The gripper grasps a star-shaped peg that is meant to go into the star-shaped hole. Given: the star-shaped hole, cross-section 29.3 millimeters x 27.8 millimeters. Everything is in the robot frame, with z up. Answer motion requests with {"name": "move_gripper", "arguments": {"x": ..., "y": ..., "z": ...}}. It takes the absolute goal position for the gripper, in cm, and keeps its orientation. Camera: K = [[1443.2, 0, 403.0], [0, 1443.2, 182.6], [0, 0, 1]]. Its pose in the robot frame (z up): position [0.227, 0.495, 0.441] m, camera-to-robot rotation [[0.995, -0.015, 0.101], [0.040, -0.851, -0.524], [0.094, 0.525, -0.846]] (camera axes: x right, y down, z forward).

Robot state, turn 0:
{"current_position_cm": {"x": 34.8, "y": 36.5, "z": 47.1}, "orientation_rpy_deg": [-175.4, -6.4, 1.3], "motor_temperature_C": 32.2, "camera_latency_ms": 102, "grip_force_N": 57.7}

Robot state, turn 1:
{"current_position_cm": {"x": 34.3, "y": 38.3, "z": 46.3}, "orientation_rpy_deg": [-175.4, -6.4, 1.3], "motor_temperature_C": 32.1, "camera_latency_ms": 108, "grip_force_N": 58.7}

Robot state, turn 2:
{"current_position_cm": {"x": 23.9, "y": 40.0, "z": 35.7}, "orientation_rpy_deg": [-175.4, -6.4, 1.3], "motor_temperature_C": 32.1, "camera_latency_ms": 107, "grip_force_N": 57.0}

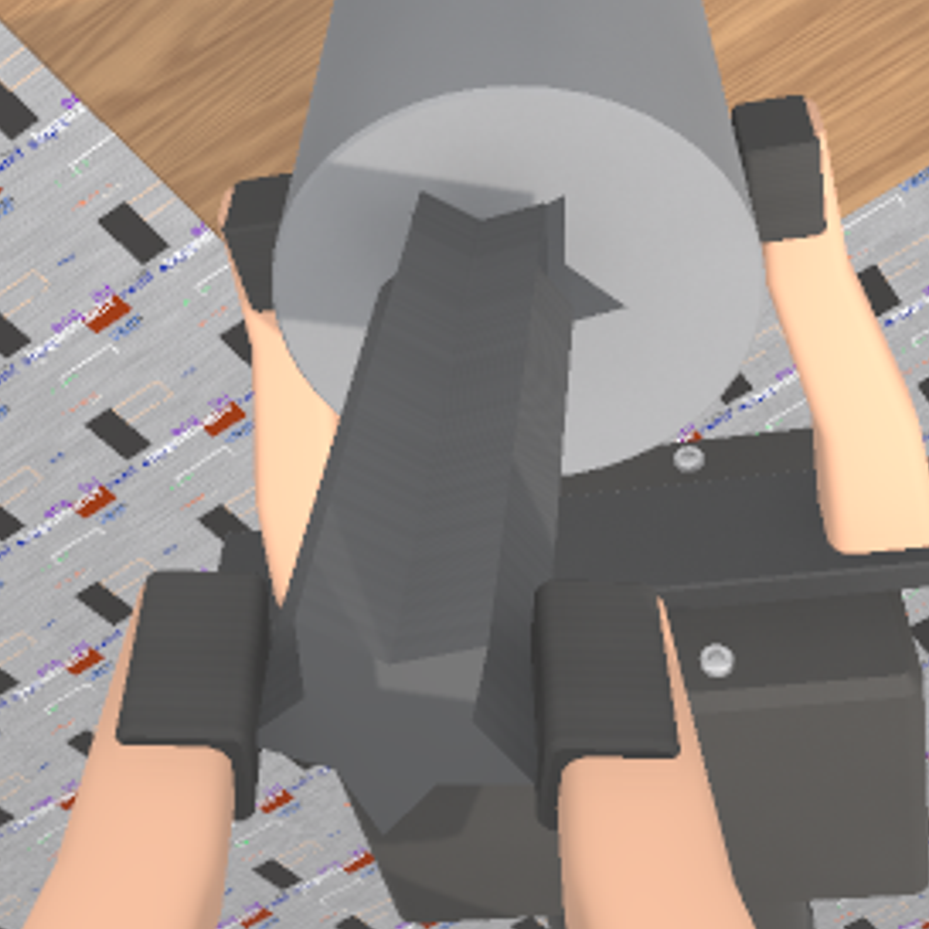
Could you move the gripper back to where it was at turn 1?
{"name": "move_gripper", "arguments": {"x": 34.3, "y": 38.3, "z": 46.3}}

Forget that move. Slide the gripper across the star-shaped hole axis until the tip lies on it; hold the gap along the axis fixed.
{"name": "move_gripper", "arguments": {"x": 24.2, "y": 39.6, "z": 35.7}}

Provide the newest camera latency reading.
107 ms
